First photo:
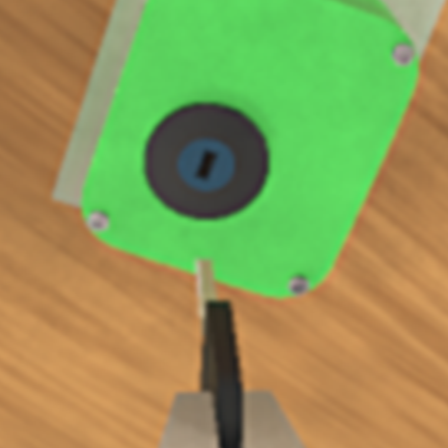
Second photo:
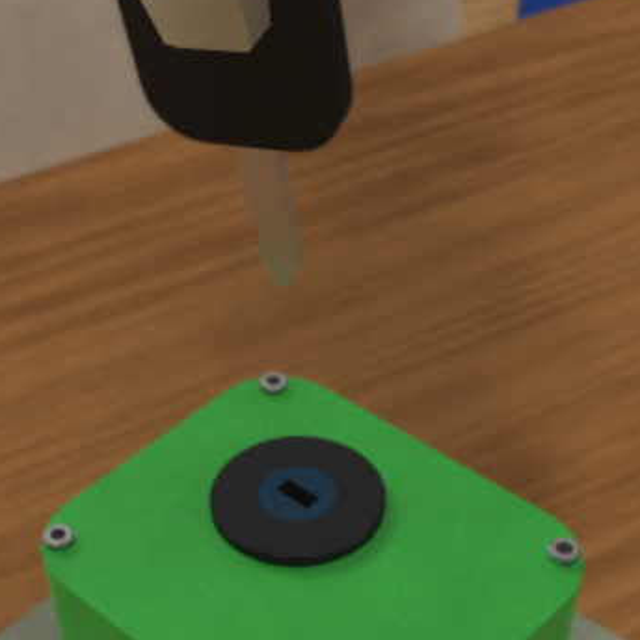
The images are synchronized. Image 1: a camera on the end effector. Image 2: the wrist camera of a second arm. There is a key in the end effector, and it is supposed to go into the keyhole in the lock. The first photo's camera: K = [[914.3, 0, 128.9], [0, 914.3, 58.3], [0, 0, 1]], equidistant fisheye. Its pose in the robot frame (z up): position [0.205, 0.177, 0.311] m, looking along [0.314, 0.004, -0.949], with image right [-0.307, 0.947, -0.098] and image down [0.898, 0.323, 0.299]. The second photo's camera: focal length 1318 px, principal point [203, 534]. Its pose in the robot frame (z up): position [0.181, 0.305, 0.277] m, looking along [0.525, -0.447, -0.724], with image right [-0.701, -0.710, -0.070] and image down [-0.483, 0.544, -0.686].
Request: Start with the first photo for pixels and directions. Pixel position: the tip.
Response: [203, 263]
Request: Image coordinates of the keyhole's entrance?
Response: [206, 165]
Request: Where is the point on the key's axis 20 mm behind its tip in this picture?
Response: [211, 339]
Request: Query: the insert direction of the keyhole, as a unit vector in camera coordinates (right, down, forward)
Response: [0.10, -0.30, 0.95]
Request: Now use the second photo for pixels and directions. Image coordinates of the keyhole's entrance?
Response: [297, 493]
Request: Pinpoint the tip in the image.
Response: [284, 280]
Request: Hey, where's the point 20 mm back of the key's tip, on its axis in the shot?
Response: [257, 151]
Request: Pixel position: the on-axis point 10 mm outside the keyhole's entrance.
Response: [296, 446]
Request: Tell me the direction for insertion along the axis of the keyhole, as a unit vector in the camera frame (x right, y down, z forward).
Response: [0.07, 0.69, 0.72]
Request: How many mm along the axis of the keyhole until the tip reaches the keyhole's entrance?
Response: 40.0 mm
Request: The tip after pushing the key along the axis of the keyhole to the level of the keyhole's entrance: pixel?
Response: [291, 493]
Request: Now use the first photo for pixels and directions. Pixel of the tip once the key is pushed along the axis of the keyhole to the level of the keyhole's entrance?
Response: [207, 168]
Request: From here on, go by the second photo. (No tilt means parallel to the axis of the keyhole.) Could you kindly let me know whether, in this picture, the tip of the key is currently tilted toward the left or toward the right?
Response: The tip is tilted toward the right.
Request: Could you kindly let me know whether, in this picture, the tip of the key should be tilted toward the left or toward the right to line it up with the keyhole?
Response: The tip should be tilted toward the left.
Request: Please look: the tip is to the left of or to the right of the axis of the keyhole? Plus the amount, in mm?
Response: 0.9 mm left
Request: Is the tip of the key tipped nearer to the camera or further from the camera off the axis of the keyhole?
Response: Further
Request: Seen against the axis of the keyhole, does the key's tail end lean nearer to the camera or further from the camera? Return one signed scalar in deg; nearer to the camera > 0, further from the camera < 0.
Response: 2
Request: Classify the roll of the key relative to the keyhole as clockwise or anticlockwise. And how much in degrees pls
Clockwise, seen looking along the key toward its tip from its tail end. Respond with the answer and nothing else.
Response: 18° anticlockwise
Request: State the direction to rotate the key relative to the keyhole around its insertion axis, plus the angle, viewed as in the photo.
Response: clockwise, 18°
